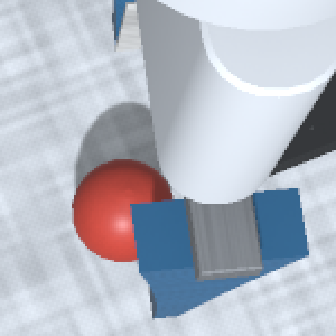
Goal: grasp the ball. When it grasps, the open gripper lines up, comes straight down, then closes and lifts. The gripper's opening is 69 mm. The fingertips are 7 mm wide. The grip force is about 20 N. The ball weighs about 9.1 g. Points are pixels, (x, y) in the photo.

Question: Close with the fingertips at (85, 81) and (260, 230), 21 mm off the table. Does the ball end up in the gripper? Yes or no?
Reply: No
